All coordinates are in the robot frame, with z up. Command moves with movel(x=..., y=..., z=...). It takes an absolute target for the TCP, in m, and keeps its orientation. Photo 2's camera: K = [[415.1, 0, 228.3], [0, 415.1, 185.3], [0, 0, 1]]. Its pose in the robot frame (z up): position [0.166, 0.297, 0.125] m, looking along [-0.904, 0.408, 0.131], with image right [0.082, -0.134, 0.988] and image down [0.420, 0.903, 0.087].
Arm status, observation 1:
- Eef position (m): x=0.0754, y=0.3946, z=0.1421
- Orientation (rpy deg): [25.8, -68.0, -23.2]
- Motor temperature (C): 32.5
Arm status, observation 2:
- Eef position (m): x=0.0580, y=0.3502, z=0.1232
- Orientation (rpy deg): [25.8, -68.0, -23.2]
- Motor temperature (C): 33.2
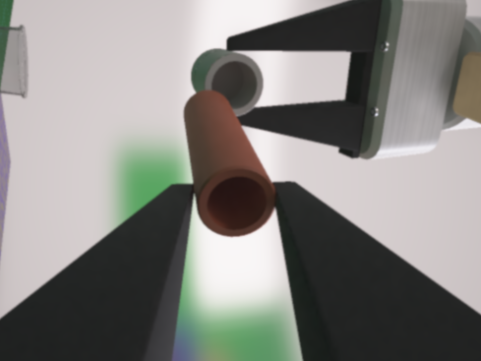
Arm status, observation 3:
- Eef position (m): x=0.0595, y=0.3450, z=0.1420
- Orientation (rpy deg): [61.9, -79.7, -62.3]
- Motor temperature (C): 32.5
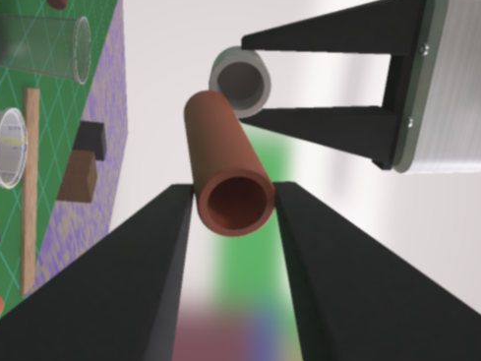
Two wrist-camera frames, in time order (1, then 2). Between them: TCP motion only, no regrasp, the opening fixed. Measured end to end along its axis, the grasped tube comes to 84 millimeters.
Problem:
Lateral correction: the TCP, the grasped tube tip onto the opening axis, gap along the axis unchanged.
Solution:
movel(x=0.0606, y=0.3325, z=0.1547)
